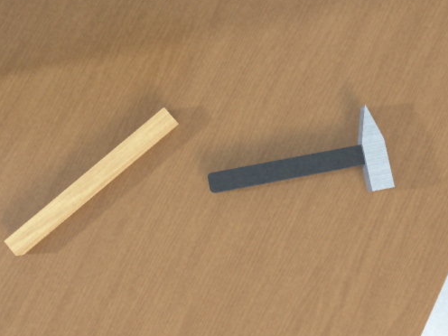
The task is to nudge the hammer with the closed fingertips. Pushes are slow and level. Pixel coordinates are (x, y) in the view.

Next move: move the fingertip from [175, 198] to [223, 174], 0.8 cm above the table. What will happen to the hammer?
It slides along with almost no turn.
